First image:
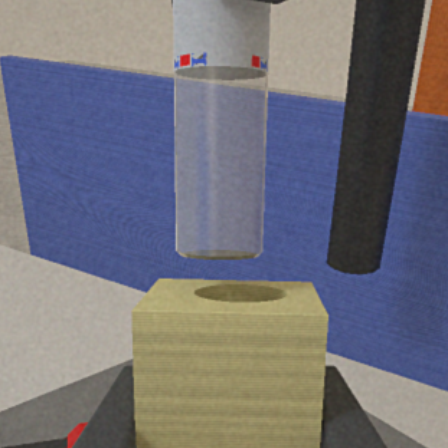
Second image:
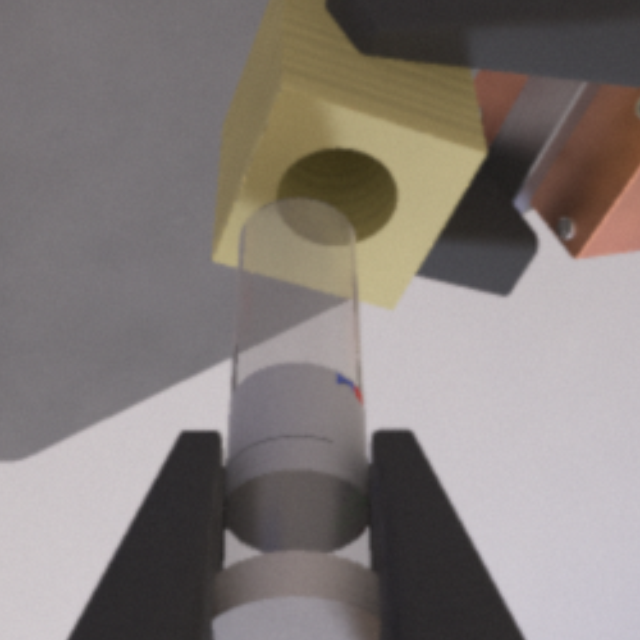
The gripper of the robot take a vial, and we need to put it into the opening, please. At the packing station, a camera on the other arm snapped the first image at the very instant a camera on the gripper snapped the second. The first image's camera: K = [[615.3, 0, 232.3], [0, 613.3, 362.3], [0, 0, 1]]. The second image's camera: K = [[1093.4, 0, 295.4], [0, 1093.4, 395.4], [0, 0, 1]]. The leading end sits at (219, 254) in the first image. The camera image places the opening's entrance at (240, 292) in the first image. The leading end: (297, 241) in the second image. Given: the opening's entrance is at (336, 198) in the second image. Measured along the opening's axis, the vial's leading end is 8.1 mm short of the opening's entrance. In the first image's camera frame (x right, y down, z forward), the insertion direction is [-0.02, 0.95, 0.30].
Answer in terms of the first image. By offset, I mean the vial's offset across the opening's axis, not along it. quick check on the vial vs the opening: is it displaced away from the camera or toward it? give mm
away from the camera, 5.8 mm
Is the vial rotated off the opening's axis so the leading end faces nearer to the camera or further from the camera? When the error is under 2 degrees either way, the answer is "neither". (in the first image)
neither
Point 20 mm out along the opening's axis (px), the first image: (242, 205)
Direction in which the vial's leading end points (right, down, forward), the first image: [-0.02, 0.95, 0.30]
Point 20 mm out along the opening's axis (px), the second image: (339, 272)
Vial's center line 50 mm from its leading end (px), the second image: (297, 460)
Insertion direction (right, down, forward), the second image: [0.00, -0.74, 0.67]
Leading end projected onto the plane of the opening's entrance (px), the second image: (297, 212)
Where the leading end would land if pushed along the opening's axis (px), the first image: (219, 287)
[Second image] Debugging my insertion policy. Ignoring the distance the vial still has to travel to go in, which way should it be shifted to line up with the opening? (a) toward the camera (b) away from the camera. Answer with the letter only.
a
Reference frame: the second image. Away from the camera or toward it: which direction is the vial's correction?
Toward the camera.
